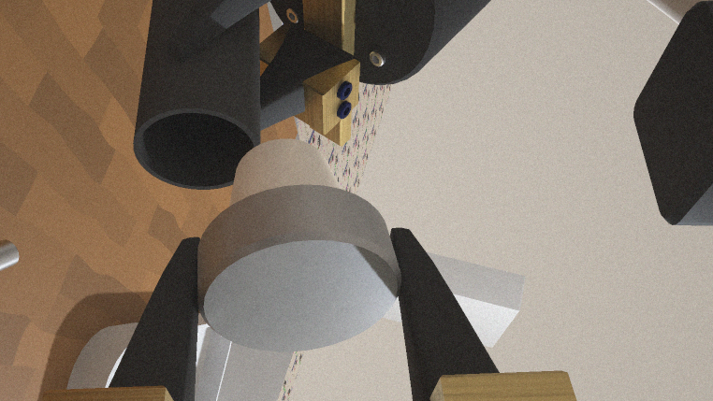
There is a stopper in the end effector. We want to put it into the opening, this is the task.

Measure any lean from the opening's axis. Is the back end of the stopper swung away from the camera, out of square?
No
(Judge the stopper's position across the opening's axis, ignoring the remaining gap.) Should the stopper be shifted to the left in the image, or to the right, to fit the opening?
It should be shifted to the left.
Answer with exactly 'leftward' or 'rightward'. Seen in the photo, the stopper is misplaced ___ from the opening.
rightward
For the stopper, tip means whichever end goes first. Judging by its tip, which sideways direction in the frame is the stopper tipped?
Left
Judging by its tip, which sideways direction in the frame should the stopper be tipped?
Right
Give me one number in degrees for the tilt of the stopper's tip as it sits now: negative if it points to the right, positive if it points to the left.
+3.6°
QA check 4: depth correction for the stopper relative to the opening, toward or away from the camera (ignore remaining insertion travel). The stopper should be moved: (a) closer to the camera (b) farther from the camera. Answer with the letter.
b
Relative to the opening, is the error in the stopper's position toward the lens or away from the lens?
Toward the lens
